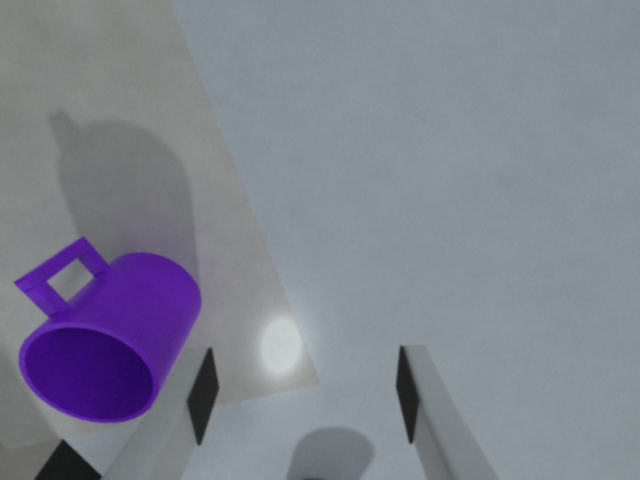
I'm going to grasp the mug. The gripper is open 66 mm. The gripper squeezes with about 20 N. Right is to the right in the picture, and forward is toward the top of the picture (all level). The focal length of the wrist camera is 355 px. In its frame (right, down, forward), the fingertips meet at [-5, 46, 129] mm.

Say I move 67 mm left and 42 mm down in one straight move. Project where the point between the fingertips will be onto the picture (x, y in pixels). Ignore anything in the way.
[167, 300]

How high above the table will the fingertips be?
106 mm

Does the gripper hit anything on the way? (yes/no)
no
